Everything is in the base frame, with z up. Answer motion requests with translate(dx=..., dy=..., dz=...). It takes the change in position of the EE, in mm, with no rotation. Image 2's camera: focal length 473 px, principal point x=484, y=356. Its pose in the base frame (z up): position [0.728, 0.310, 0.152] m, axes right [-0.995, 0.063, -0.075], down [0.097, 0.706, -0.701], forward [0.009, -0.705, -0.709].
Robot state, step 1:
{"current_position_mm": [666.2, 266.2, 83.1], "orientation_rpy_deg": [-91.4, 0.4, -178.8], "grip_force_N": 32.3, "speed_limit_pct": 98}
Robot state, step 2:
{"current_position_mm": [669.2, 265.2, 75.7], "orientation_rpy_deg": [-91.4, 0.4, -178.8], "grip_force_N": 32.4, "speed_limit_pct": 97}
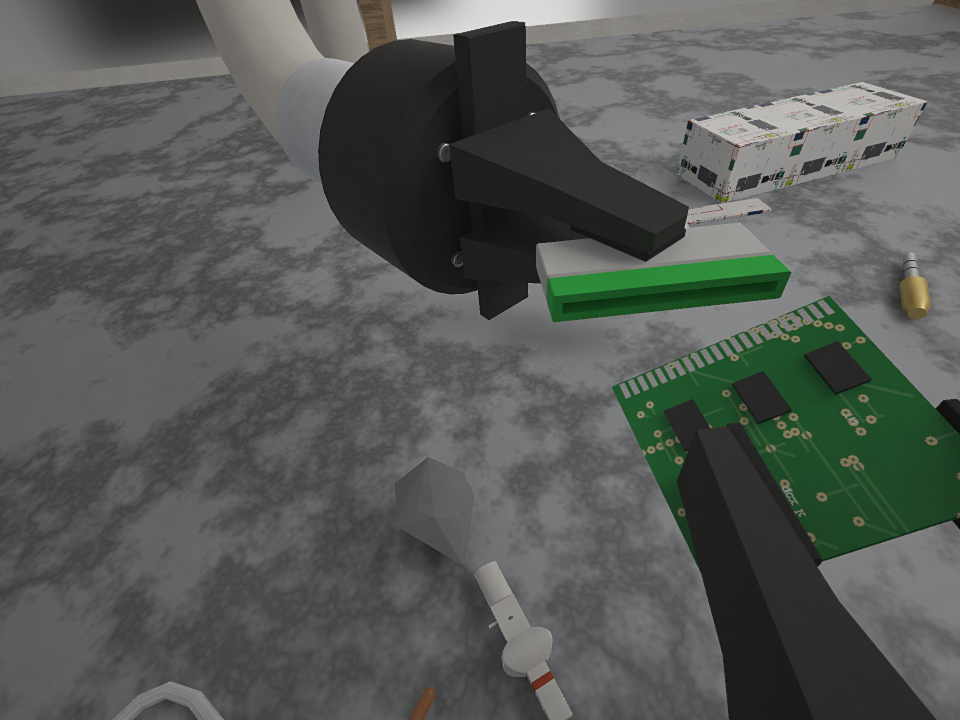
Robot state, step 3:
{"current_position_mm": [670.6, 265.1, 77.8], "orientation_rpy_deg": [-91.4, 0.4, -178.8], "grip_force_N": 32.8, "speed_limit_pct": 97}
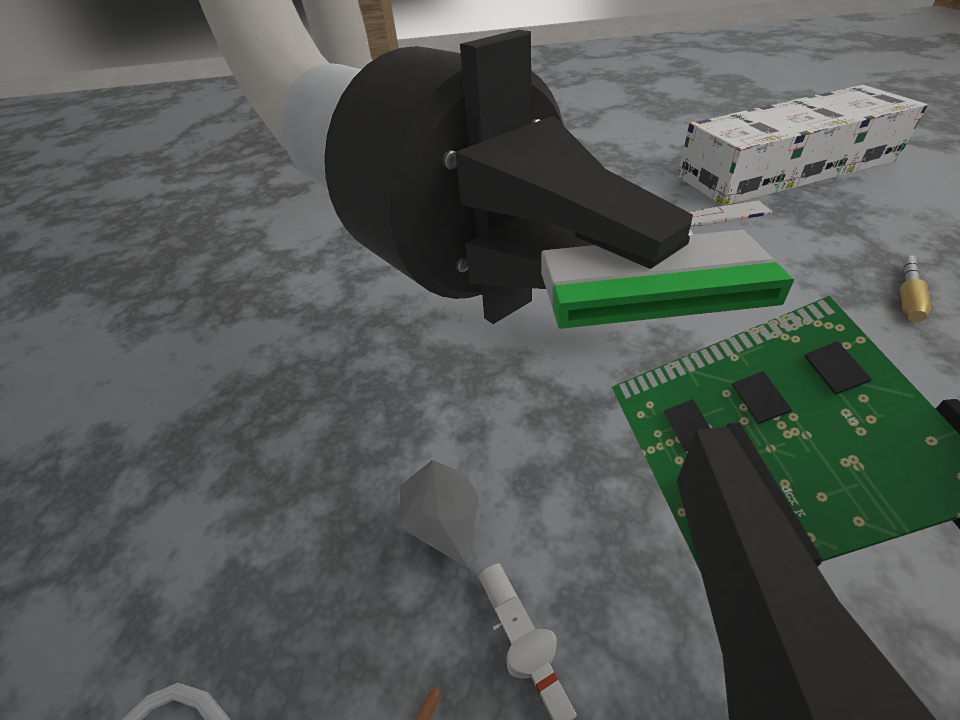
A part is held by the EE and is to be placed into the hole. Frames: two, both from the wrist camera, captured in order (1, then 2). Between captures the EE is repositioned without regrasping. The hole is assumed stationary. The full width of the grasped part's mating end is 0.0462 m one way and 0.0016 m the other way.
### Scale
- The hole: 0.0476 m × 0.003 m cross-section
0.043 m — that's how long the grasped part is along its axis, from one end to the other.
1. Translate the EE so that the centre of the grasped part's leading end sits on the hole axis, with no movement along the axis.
translate(dx=5.3, dy=0.0, dz=3.3)
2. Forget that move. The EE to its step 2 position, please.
translate(dx=-1.4, dy=0.1, dz=-2.1)
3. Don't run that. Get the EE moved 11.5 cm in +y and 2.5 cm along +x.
translate(dx=25.0, dy=115.0, dz=0.0)
